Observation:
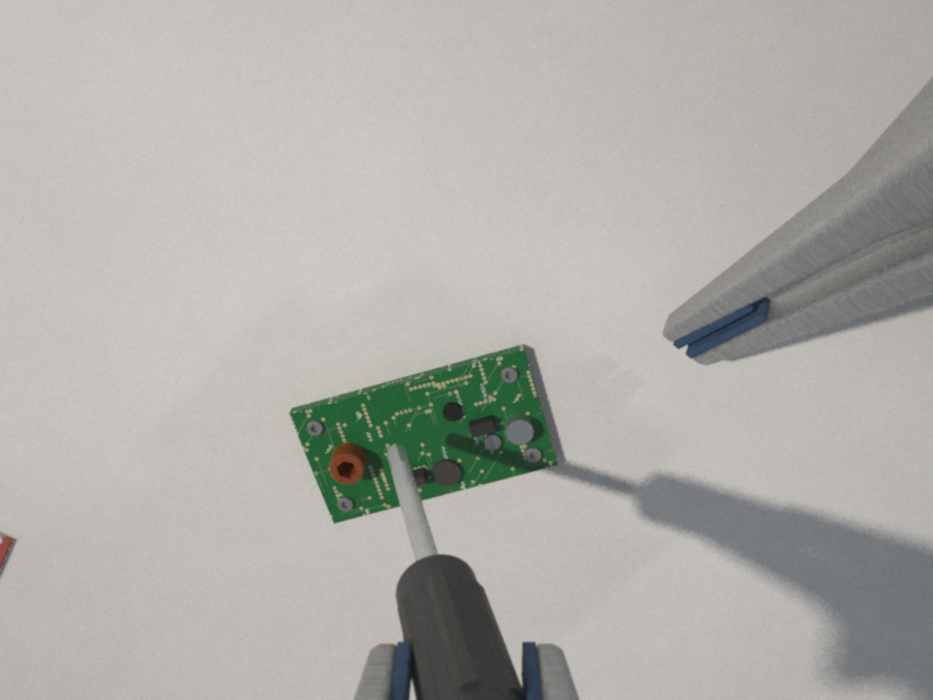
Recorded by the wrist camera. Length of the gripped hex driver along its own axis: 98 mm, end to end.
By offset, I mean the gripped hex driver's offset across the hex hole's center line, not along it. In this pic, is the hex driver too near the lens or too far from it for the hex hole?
Too near
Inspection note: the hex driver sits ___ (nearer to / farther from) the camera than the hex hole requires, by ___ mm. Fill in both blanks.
Nearer to, 14.7 mm
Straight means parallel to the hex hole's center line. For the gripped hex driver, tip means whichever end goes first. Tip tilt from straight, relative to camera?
4° away from the camera.
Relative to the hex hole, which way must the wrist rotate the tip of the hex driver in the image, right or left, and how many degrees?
Right, 11 degrees
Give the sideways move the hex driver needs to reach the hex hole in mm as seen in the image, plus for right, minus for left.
-11.1 mm
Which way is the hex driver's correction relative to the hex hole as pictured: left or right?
Left
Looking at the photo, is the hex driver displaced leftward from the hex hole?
No
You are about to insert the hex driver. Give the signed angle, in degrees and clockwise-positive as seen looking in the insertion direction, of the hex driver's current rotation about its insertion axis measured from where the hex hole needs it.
+17°
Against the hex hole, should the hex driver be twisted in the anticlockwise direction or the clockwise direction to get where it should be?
anticlockwise
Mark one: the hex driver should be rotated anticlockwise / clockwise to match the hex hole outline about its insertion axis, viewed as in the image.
anticlockwise
